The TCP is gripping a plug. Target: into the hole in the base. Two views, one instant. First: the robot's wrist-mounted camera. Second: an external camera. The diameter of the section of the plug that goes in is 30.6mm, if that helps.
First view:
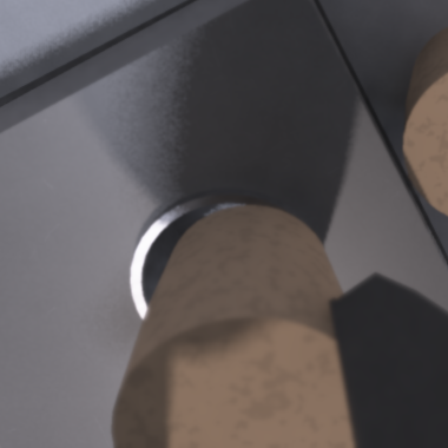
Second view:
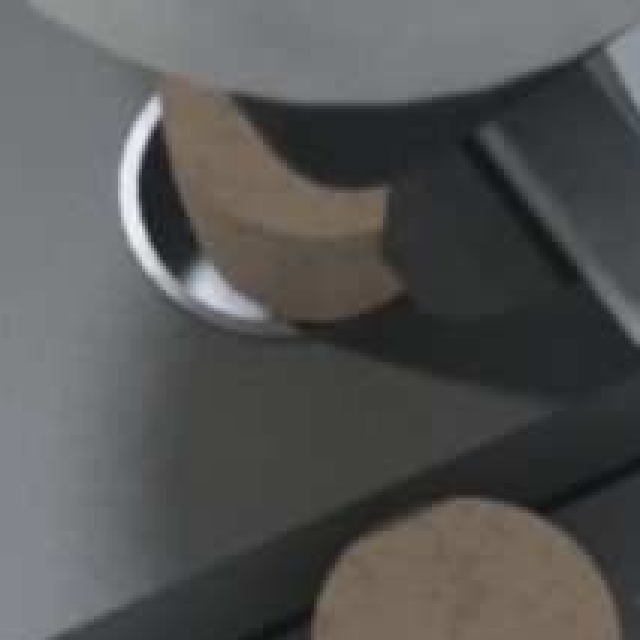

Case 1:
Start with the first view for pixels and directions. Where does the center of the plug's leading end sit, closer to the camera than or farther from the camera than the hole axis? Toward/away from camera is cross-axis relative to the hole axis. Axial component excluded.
closer

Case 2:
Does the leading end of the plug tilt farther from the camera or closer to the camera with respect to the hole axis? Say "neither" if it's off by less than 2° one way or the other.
neither

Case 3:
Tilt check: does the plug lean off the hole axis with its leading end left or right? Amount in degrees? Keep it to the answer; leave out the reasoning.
1° left

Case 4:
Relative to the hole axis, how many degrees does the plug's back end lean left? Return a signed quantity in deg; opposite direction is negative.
-1
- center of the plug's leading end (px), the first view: (249, 278)
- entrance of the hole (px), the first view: (229, 283)
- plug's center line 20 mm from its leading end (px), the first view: (249, 353)
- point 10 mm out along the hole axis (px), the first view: (226, 315)
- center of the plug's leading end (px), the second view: (316, 201)
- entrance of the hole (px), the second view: (276, 186)
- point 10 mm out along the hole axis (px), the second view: (277, 153)
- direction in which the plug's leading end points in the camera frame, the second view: [0.00, 0.44, 0.90]
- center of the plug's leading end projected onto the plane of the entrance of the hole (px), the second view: (315, 220)
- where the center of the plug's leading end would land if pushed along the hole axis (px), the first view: (250, 260)
